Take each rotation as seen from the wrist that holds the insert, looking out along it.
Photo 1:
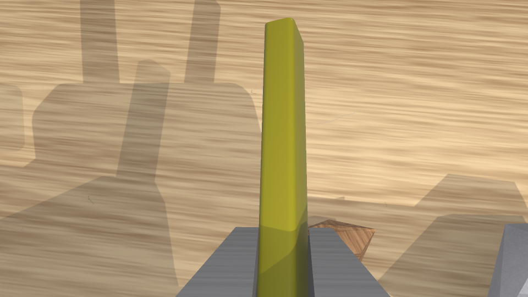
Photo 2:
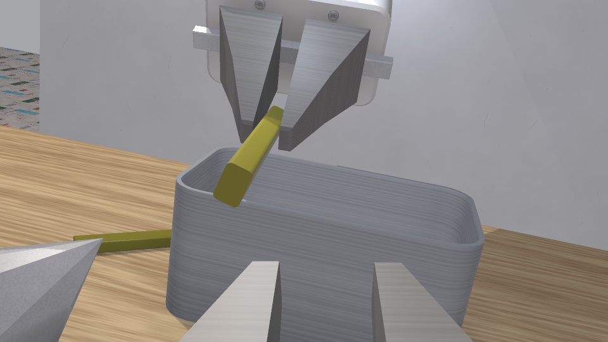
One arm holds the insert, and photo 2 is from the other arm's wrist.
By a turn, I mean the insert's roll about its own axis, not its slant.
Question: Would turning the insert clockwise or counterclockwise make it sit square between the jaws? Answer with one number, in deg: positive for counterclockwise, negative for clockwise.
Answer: -17
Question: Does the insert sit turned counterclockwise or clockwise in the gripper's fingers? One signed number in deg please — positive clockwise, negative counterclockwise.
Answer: -17
